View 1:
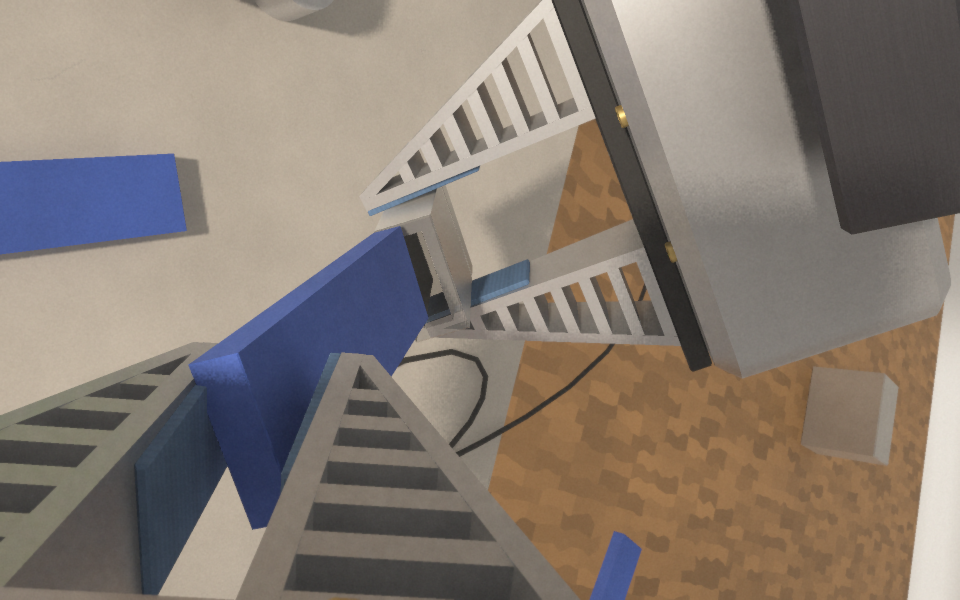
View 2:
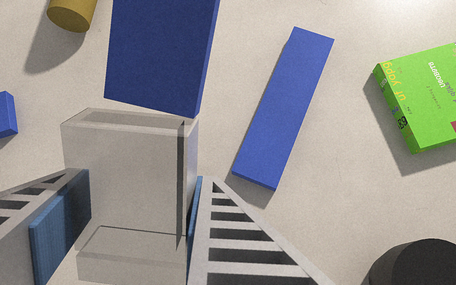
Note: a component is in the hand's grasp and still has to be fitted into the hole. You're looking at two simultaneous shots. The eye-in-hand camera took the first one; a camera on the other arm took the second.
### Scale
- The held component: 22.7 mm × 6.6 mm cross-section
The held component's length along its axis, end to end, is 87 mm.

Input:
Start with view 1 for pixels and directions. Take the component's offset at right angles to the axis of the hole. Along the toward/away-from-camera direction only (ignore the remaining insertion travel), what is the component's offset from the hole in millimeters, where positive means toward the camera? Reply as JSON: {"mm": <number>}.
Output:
{"mm": 1.0}
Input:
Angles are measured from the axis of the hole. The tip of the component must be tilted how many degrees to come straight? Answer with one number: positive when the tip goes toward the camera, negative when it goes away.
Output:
+4.2°
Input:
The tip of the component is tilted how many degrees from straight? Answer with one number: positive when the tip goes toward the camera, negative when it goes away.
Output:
-4.2°
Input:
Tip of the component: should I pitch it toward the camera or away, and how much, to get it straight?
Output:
Toward, 4.2°
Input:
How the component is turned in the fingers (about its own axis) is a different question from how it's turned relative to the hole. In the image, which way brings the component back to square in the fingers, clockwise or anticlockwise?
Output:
clockwise
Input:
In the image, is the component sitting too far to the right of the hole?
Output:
No
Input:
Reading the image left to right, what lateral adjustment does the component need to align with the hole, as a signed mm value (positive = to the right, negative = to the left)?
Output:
+5.2 mm
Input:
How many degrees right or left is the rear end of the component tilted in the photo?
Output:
7.8° left.
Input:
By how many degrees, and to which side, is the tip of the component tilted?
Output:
7.8° to the right
